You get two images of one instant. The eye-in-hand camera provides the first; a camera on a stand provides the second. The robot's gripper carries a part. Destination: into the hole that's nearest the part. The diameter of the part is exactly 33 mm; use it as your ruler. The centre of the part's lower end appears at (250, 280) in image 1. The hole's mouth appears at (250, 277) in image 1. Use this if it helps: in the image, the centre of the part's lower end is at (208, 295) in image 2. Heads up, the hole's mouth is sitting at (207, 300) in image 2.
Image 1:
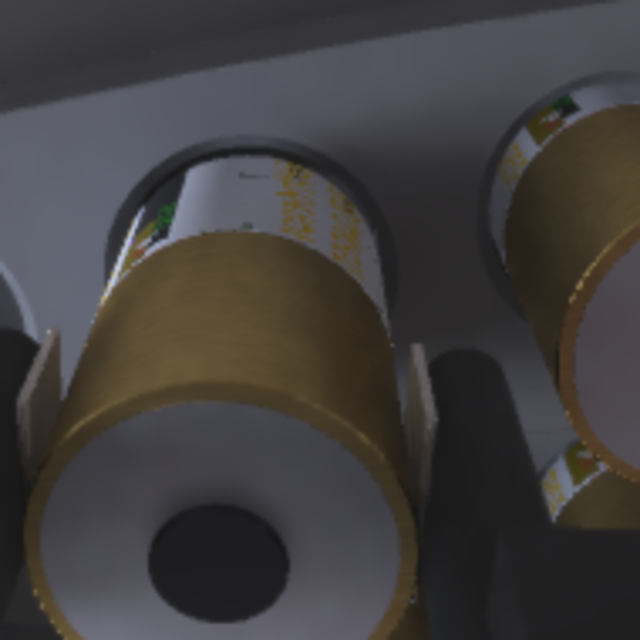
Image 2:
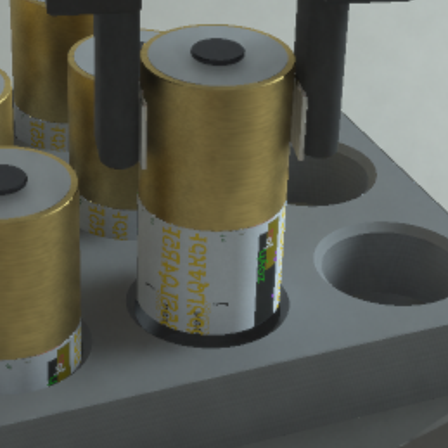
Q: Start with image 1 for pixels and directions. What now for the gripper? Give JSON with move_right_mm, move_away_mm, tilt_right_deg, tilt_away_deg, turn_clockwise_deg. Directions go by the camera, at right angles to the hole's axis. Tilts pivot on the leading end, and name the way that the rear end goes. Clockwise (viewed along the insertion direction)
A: {"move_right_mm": 0.0, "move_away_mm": 0.4, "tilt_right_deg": 0, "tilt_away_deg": 0, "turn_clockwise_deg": 0}
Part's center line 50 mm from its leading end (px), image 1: (226, 490)
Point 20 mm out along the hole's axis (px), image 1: (243, 344)
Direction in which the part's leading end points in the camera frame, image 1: [0.00, -0.42, 0.91]
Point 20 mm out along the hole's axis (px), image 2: (210, 226)
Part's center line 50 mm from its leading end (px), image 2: (215, 101)
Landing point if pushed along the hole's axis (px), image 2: (207, 301)
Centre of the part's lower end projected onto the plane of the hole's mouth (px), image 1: (250, 274)
